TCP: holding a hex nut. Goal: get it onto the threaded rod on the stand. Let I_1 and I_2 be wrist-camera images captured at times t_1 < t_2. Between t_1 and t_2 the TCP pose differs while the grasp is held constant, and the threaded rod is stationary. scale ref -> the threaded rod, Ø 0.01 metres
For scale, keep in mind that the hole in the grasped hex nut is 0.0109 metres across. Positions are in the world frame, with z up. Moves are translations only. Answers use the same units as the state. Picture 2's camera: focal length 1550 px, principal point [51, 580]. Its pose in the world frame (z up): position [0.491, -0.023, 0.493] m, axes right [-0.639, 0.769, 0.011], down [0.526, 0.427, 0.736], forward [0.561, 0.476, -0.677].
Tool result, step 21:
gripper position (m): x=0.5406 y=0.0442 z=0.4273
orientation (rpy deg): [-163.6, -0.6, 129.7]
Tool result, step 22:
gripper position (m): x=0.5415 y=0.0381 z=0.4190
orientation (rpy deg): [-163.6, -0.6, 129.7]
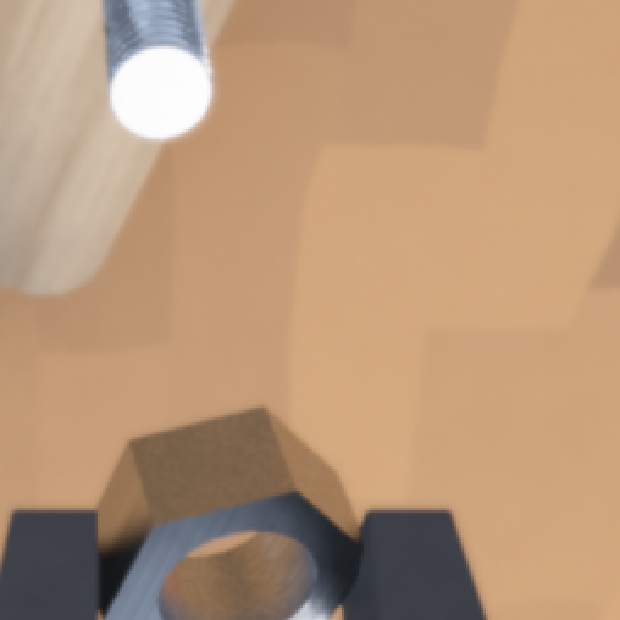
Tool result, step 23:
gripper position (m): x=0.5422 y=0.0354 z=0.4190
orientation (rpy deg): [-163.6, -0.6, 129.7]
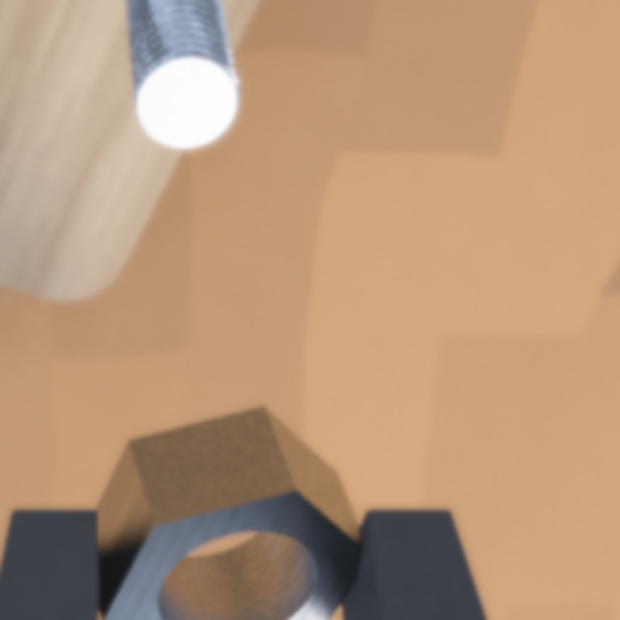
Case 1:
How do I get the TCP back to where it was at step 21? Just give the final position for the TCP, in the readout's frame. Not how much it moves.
x=0.5406 y=0.0442 z=0.4273
